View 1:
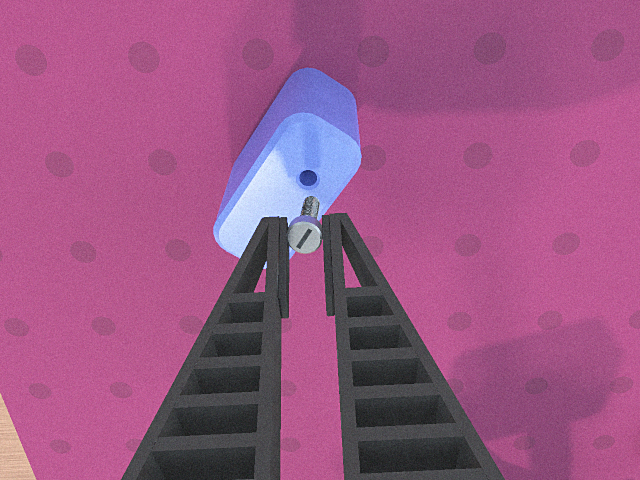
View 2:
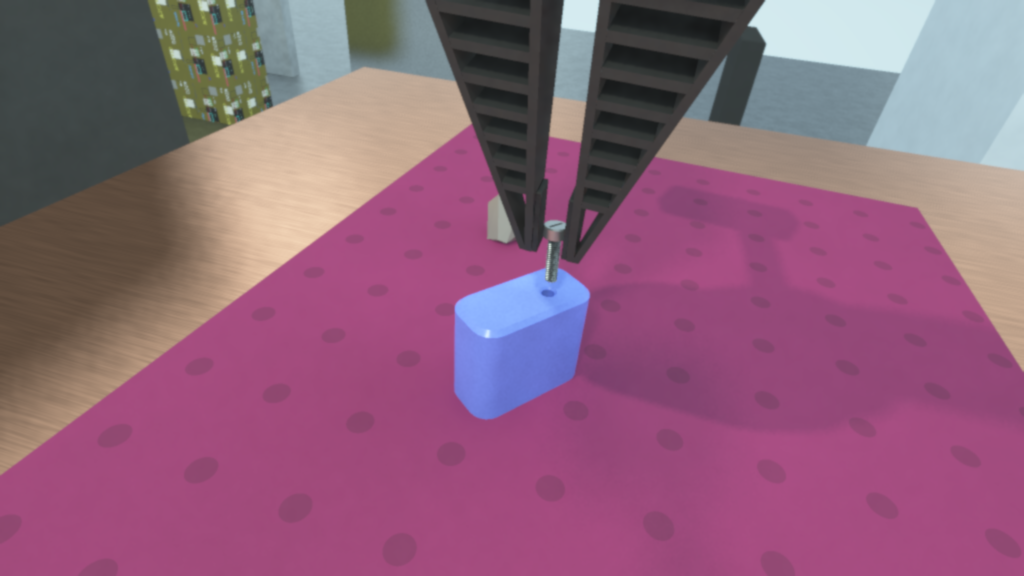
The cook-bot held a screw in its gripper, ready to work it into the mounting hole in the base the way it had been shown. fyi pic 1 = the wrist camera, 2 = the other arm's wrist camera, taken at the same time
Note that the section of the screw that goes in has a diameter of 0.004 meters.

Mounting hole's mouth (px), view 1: (308, 179)
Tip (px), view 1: (311, 203)
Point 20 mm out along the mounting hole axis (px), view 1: (305, 220)
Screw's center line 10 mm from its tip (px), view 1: (307, 221)
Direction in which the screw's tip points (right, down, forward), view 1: [0.07, -0.45, 0.89]
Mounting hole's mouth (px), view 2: (548, 291)
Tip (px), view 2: (550, 279)
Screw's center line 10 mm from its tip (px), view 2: (553, 251)
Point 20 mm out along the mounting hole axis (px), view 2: (555, 238)
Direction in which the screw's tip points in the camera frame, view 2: [-0.05, 0.86, 0.50]
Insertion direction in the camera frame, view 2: [-0.08, 0.81, 0.58]
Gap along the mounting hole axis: 6.8 mm
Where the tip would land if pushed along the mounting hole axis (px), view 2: (548, 297)
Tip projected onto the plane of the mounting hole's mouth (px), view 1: (312, 189)
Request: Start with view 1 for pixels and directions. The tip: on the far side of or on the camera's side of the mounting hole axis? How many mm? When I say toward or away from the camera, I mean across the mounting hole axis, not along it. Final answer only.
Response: 2.8 mm to the far side
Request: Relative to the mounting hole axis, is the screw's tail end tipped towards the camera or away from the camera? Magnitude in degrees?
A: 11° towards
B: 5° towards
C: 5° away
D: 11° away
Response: B
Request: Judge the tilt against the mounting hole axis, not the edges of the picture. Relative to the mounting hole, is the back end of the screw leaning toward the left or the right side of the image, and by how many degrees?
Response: Toward the left side, 4 degrees
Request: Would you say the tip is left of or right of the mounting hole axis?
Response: Right
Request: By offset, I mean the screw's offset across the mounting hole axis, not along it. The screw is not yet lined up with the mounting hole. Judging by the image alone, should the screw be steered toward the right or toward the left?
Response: Toward the left
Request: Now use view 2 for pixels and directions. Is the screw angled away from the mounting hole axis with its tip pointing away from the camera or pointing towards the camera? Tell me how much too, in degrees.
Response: 5° towards
